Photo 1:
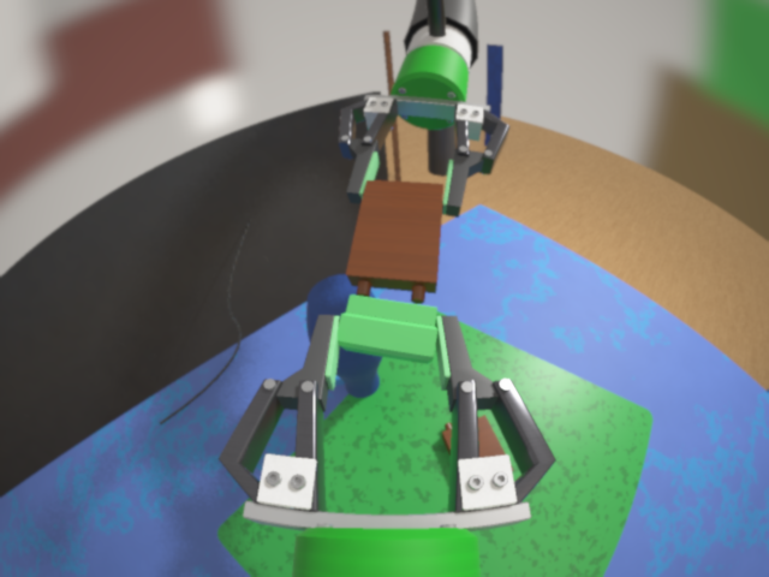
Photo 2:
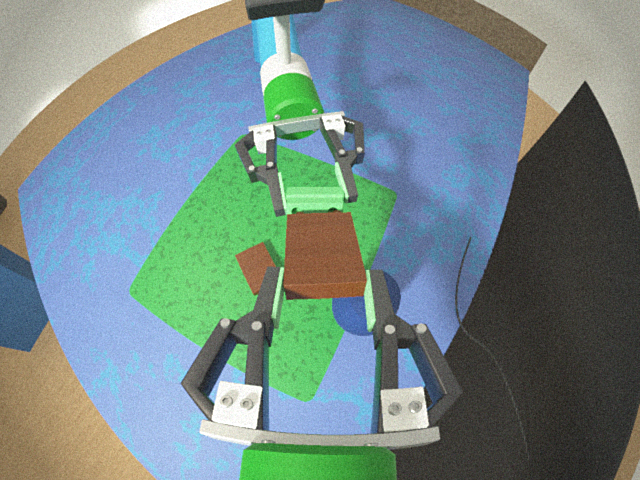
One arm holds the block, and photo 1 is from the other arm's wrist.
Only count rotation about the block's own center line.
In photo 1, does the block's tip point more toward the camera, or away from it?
toward
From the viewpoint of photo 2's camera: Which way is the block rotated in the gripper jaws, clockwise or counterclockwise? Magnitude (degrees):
0°
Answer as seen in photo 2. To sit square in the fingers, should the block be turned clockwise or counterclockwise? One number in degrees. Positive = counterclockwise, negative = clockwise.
0
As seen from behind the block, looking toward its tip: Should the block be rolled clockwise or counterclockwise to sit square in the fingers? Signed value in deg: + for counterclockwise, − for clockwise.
0
